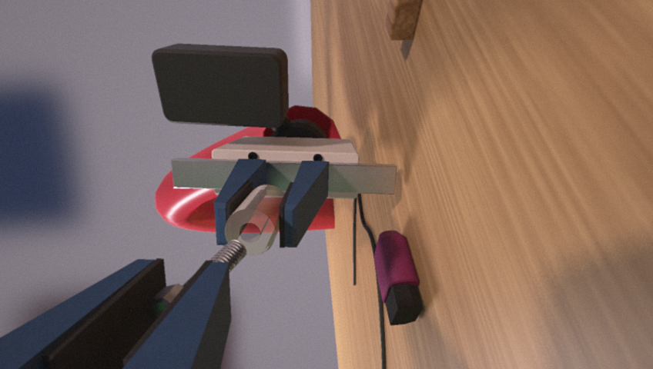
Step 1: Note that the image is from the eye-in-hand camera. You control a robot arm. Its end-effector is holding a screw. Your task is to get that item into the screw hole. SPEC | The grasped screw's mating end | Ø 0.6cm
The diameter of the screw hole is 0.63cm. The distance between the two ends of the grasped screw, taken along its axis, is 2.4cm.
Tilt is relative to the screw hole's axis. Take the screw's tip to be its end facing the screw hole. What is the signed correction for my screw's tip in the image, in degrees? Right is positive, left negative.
-22°
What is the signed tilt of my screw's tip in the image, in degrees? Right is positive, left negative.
22°
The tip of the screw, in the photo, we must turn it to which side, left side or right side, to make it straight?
left
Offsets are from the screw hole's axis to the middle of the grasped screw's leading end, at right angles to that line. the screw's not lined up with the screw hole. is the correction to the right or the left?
to the right
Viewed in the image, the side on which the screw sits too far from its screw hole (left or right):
Left
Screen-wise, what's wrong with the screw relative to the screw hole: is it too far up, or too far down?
It's too far down on the screen.
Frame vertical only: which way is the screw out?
Toward the bottom
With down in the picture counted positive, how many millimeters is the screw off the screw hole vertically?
1 mm
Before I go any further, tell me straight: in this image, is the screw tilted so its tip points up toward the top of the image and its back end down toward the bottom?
Yes
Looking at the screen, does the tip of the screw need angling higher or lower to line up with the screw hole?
Lower
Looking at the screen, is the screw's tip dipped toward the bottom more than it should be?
No
